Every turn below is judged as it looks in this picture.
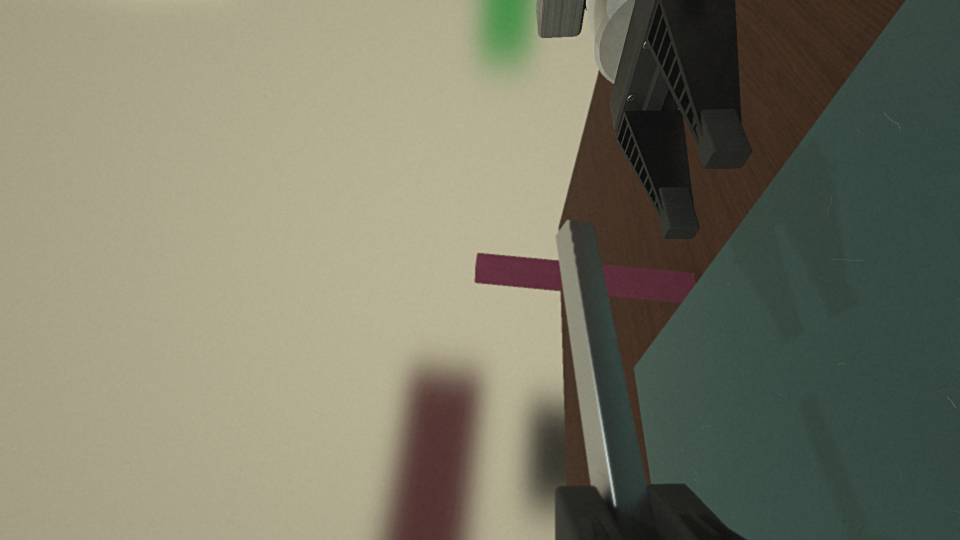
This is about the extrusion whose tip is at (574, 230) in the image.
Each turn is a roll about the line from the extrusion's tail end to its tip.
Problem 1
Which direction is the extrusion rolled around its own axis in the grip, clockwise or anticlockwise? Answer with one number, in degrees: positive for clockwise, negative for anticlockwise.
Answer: 15.2
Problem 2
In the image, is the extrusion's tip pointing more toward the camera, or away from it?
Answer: Away
